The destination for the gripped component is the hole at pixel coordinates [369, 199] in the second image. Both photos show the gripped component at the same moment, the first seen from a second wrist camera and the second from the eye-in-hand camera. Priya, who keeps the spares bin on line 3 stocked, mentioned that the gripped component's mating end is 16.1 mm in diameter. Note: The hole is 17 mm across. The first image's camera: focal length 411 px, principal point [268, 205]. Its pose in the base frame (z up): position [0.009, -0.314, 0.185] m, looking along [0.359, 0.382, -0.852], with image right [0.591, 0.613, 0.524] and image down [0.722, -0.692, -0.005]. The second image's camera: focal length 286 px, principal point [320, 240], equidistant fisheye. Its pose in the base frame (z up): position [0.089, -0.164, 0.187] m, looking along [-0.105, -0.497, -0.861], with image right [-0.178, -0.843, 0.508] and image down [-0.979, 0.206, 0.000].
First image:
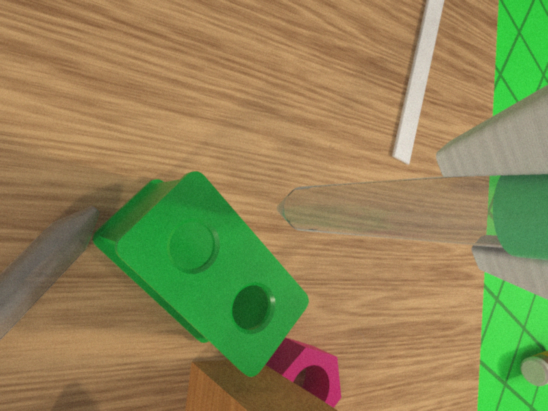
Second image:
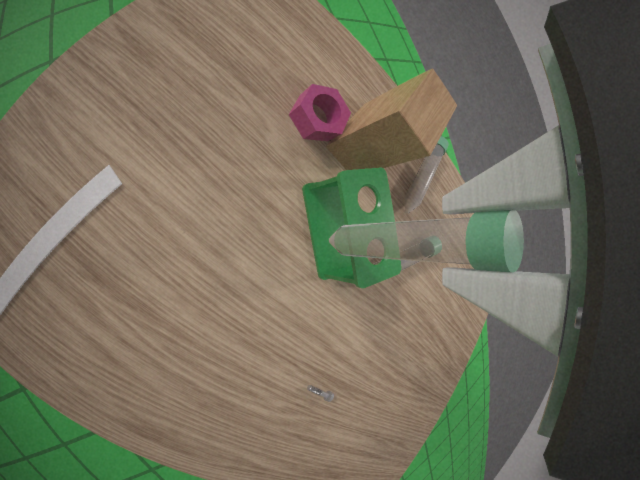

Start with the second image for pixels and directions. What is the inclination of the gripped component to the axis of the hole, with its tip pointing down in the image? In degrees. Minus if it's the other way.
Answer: 0
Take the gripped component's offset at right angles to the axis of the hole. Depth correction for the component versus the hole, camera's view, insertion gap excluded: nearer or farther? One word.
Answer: farther
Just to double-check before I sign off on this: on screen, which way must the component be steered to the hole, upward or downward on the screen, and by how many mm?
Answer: Upward, 22 mm
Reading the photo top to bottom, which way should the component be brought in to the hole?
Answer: Toward the top
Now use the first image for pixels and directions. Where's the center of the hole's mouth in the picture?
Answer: [253, 308]
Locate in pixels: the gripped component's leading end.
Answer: [280, 208]
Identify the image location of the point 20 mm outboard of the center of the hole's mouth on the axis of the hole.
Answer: [282, 320]
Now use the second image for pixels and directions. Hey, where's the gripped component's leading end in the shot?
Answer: [331, 240]
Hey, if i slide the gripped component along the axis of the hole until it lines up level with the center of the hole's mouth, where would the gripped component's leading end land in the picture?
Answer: [330, 240]
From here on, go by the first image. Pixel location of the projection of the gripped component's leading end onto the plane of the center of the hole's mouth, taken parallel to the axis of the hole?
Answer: [278, 208]
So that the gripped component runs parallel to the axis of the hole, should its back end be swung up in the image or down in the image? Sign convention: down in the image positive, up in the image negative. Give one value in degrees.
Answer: 0
